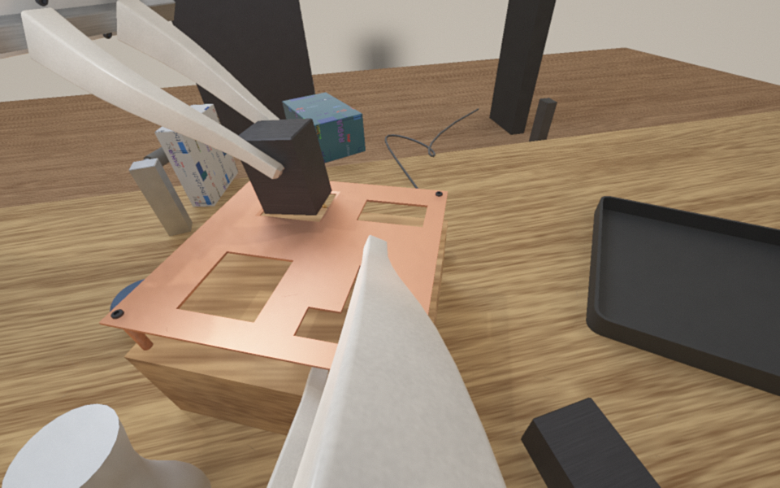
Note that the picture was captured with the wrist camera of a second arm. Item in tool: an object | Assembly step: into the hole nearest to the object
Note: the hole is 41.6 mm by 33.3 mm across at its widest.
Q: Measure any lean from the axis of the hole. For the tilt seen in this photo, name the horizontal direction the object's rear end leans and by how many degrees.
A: Left, 5°
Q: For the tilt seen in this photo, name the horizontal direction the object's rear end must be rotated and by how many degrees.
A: Right, 5°
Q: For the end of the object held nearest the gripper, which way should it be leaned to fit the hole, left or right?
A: right
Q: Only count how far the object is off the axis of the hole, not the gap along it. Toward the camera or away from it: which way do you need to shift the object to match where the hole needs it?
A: Away
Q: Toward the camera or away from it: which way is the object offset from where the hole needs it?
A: Toward
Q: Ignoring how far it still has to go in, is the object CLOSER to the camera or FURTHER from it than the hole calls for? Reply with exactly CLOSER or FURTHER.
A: CLOSER
